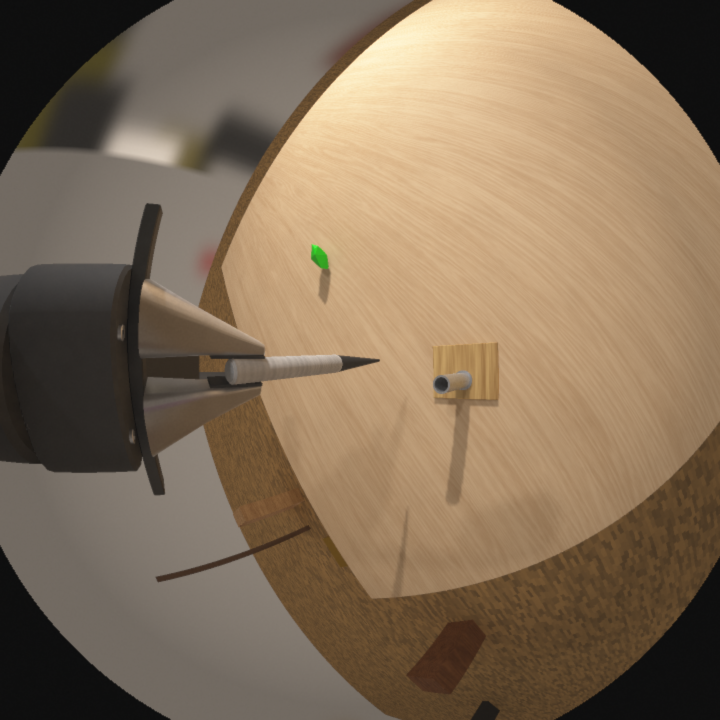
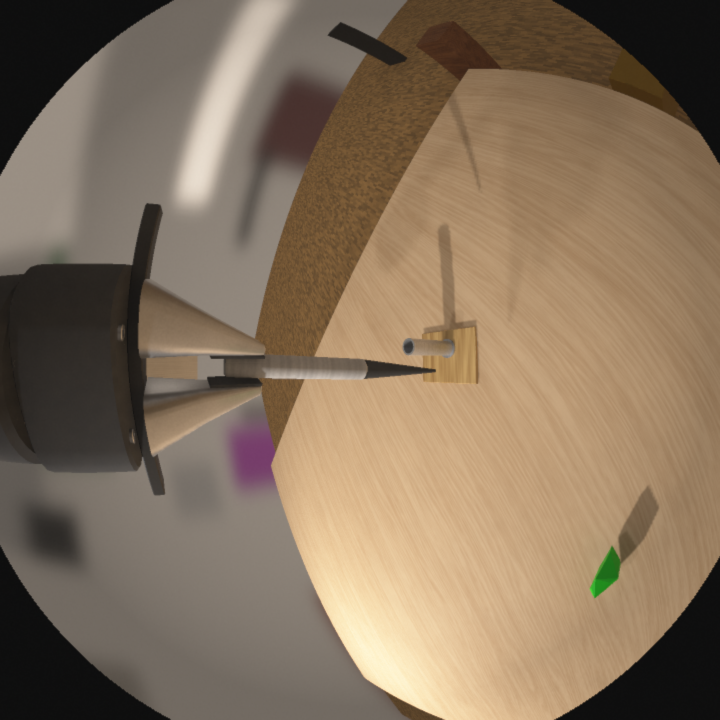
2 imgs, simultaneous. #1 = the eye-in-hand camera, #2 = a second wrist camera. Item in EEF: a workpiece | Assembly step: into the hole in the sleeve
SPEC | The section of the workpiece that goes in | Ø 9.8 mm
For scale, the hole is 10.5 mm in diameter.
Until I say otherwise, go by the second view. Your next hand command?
Tilt the workpiece's rear end 3° toward the bottom of the picture and 7° toward the viewer, pivoting on its tip. Move the workpiece 0.0162 m toward the top of the picture and 0.0412 m away from the viewer. Then guide it straight in.
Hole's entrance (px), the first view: (441, 384)
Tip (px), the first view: (378, 360)
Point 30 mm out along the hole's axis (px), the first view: (422, 388)
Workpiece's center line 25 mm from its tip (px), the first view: (359, 361)
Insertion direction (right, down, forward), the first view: [0.65, 0.01, 0.76]
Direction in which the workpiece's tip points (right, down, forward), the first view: [0.55, -0.04, 0.84]
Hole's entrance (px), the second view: (408, 346)
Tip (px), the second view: (435, 370)
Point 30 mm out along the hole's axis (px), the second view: (377, 345)
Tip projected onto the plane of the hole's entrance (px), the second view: (452, 369)
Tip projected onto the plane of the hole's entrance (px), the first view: (392, 360)

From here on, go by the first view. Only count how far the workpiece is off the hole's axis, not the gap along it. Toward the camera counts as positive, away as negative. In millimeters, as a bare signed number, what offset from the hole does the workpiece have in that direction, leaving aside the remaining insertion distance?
-39.6

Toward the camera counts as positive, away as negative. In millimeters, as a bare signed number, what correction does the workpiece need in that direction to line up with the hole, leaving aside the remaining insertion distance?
39.6
